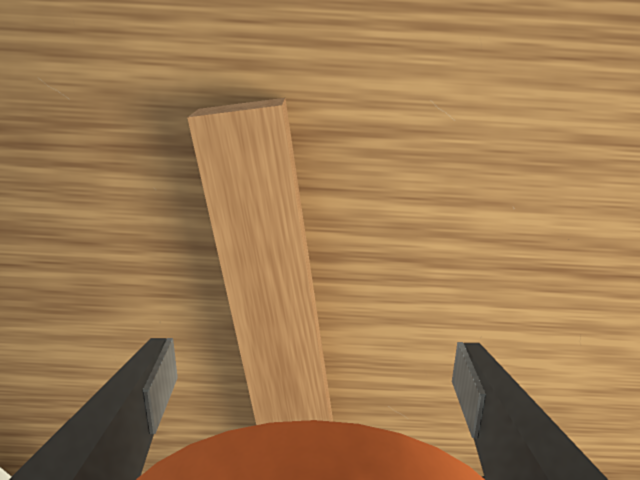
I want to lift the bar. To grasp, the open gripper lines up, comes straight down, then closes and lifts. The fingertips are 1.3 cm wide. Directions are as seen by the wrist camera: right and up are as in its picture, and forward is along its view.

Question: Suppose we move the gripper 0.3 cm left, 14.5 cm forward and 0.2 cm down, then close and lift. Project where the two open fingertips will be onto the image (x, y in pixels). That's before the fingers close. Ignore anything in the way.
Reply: (244, 301) and (378, 302)

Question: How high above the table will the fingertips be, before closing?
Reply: 0.8 cm

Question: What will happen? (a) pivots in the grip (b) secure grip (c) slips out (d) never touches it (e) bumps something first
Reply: e
